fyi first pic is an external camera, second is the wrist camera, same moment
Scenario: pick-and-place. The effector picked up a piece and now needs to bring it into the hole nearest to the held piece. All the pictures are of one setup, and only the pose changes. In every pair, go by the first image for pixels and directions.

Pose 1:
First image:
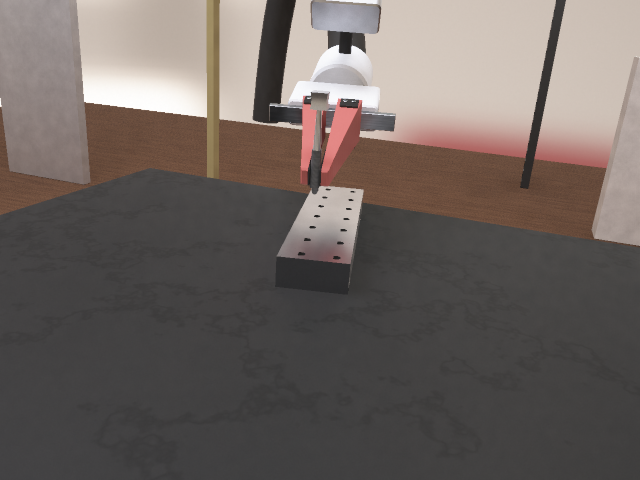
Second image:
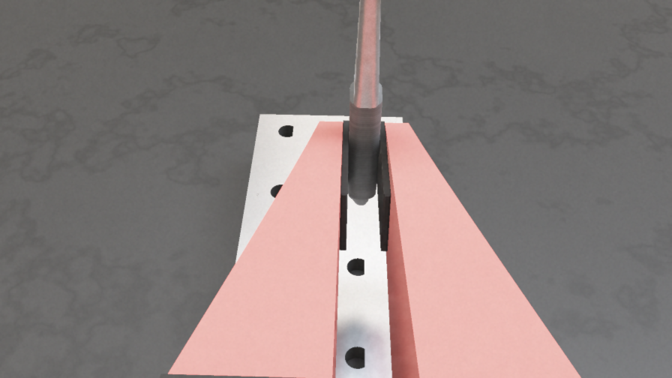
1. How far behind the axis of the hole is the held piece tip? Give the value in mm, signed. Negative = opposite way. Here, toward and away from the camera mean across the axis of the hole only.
0
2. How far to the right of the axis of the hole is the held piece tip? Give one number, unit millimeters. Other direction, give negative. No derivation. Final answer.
0
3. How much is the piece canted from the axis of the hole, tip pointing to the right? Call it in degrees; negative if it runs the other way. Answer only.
0
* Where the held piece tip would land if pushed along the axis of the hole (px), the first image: (311, 227)

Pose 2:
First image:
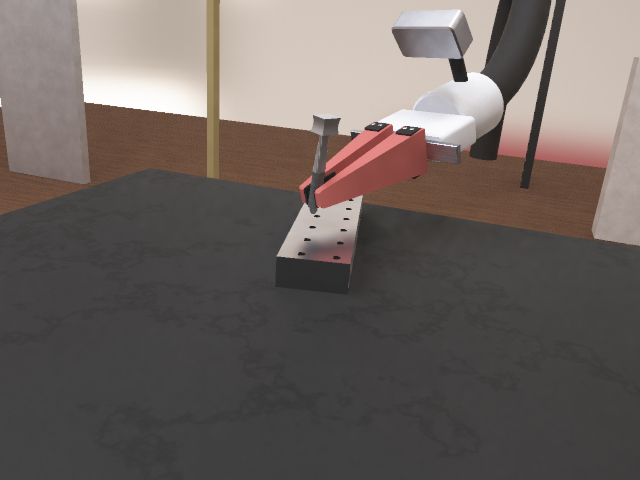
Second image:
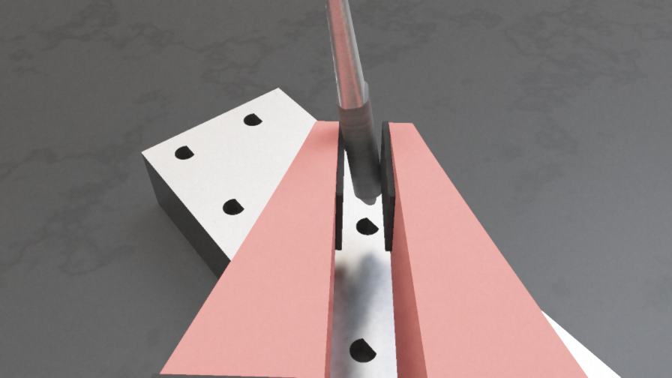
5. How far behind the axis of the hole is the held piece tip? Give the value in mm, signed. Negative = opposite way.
1
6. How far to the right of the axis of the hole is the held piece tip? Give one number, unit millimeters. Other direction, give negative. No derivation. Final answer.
0
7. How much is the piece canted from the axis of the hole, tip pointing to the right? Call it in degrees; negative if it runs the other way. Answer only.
-4
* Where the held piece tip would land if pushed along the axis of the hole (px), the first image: (312, 226)

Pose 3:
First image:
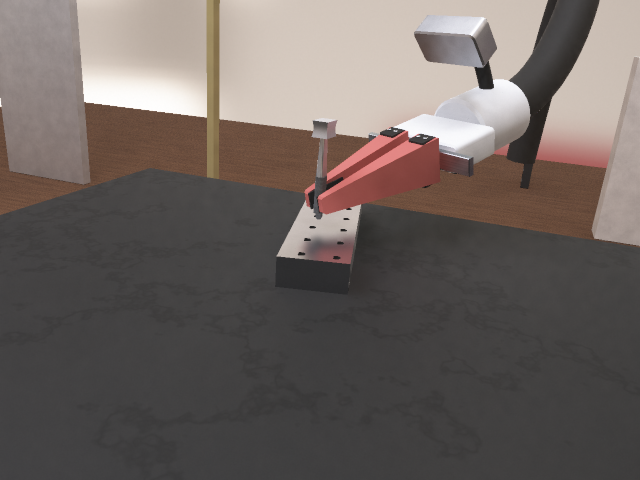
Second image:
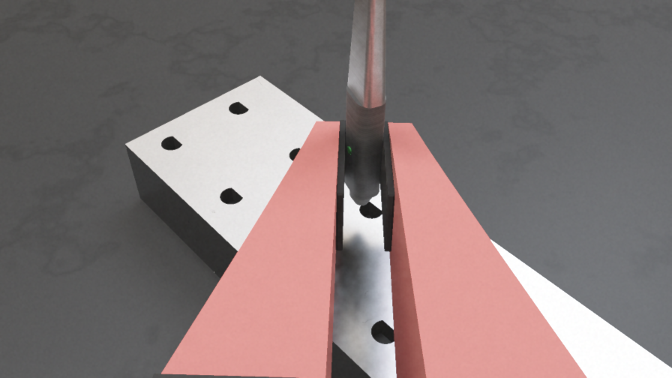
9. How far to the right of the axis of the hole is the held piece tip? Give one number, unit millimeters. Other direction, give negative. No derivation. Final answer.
5
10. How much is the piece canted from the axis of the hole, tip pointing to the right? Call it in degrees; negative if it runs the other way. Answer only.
0
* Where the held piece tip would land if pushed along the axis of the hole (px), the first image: (317, 227)
